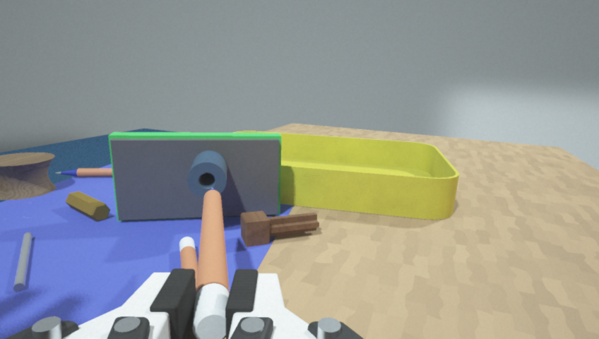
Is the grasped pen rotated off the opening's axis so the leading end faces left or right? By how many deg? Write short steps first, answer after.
Leading end at (212, 188)
50 mm back along its center line: (212, 213)
If it were straight, that would be at (207, 221)
The difference has a component of 3.5 px right
At about 2.14 px/mm, that's 3.5 / 2.14 = 1.6 mm
Its tail end leans asin(1.6 / 50) = 2° that way, so its leading end points left
So: Left, 2°

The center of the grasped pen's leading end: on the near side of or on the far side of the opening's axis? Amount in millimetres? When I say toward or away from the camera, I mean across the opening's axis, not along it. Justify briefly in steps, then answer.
Leading end at (212, 188), opening at (207, 180)
Gap along the axis ≈ 19.7 mm
Pushed straight in, it lands at (213, 179)
Its miss has a component of 2.5 px to the near side
Scale that way ≈ 1.44 px/mm
Offset = 2.5 / 1.44 = 1.7 mm
So: Near side, 1.7 mm

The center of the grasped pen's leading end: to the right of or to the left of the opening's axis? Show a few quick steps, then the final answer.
Leading end at (212, 188), opening at (207, 180)
Gap along the axis ≈ 19.7 mm
Pushed straight in, it lands at (213, 179)
Its miss has a component of 6.5 px right
Scale that way ≈ 1.55 px/mm
Offset = 6.5 / 1.55 = 4.2 mm
So: Right

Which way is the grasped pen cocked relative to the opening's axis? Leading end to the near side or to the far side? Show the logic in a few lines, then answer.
Leading end at (212, 188)
50 mm back along its center line: (212, 213)
If it were straight, that would be at (207, 221)
The difference has a component of 8.6 px to the near side
At about 1.95 px/mm, that's 8.6 / 1.95 = 4.4 mm
Its tail end leans asin(4.4 / 50) = 5° that way, so its leading end points to the far side
So: Far side

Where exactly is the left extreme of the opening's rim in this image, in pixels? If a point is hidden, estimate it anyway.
(199, 179)

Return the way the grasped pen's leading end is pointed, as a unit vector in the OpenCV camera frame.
[-0.23, -0.19, 0.95]

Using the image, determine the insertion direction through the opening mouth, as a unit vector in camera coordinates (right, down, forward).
[-0.18, -0.26, 0.95]

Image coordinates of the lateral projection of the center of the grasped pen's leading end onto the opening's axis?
(205, 190)

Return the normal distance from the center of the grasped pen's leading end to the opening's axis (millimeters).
4.5 mm

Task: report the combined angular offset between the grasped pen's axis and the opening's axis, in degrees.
5°
